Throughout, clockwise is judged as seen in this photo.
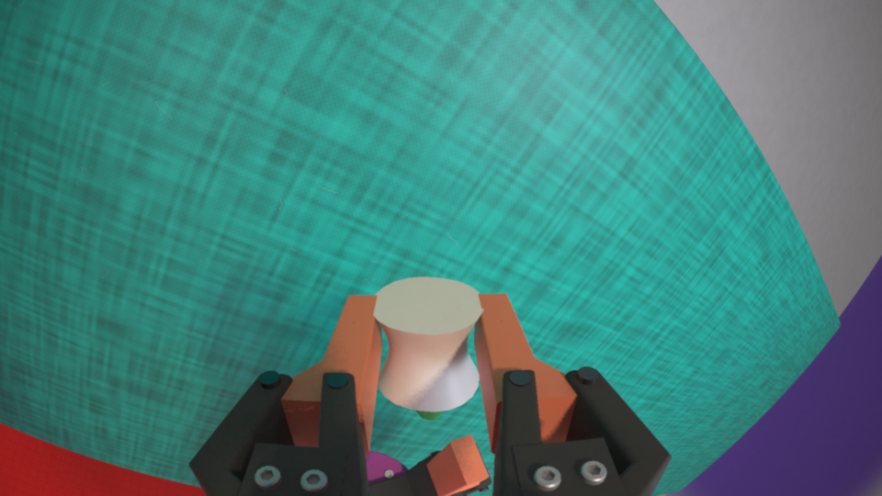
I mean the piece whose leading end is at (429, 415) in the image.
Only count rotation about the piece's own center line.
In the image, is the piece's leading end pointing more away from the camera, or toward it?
Away

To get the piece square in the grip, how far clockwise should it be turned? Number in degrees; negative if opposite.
-17
